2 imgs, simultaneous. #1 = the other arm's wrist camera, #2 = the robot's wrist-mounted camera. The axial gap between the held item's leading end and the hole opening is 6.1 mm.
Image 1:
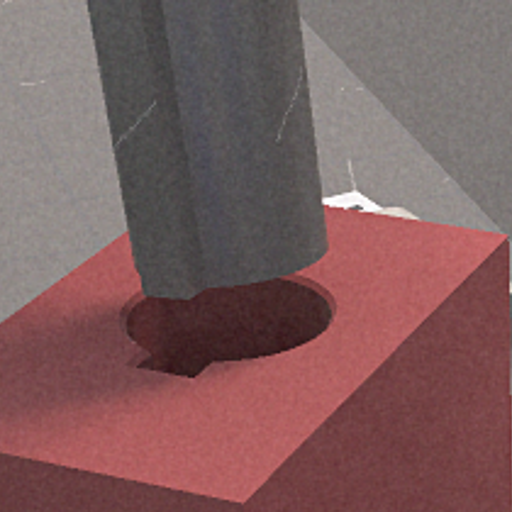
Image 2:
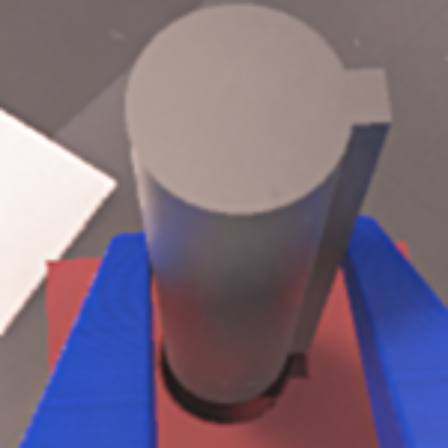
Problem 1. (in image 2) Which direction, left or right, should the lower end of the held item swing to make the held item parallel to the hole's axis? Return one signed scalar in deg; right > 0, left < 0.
-2

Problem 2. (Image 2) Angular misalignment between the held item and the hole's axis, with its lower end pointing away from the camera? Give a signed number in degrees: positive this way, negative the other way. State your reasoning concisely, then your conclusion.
If it were straight, the held item would be seen about 18° from end-on
It's seen about 12° from end-on
Its upper end leans 18 - 12 = 6° closer to the camera, so its lower end points farther from the camera
Answer: 6

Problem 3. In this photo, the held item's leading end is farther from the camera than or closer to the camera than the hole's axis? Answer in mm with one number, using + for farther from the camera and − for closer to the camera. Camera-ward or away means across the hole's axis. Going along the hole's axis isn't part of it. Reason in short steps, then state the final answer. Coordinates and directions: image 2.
Image 2: lower end at [226, 342], hole at [224, 361]
Image 1: lower end at [231, 254], hole at [228, 312]
Let g be the gap along the axis, d the offset away from image 2's camera, and s the offset to the right in image 2
s ≈ -0.3 mm
In image 2 it looks 2.8 mm out along the axis: 0.3 g + 0.95 d = 2.8
In image 1 it looks 5.3 mm out along the axis: 0.9 g - 0.32 d - 0.28 s = 5.3
Solving: g = 6.2 mm, d = 1.0 mm
Answer: 1.0
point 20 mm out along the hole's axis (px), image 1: [206, 108]
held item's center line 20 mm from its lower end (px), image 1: [198, 36]
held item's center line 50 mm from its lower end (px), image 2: [232, 245]
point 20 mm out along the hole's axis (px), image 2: [234, 319]
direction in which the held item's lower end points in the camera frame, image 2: [0.07, 0.32, 0.94]
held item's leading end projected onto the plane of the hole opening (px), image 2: [223, 354]
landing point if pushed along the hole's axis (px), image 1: [238, 313]
